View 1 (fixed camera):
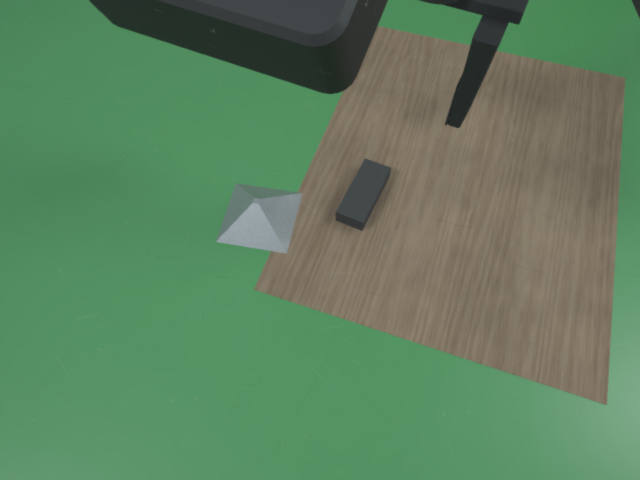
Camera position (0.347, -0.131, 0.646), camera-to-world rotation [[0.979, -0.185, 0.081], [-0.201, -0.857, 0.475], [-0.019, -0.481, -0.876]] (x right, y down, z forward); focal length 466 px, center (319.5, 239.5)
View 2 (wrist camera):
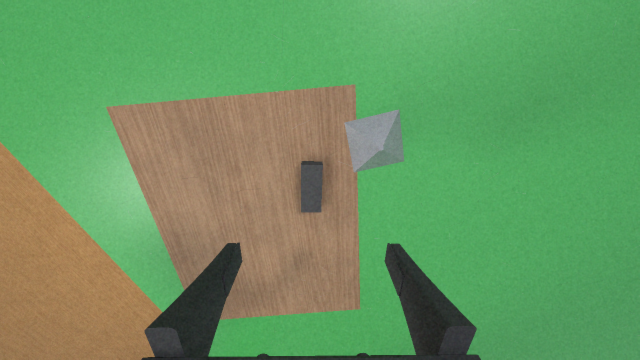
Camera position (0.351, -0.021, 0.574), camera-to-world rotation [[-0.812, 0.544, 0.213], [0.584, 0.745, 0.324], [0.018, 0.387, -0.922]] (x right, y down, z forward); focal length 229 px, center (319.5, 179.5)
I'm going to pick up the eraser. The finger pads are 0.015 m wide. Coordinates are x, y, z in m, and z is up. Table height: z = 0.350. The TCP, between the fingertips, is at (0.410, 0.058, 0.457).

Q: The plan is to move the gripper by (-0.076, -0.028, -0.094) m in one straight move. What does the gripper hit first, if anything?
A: Nothing

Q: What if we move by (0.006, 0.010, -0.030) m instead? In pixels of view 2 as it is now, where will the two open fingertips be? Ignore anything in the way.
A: (256, 237) and (374, 238)

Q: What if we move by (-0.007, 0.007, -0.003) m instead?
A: (257, 250) and (398, 251)
